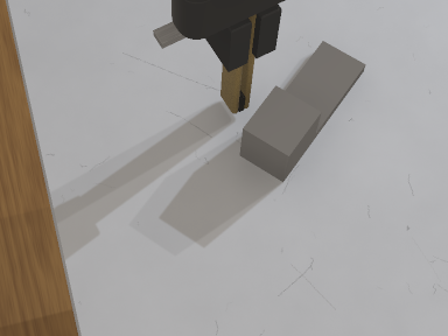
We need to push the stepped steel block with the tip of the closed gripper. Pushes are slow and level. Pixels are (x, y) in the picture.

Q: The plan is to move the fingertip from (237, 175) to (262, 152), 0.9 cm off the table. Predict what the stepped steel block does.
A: It slides along with almost no turn.
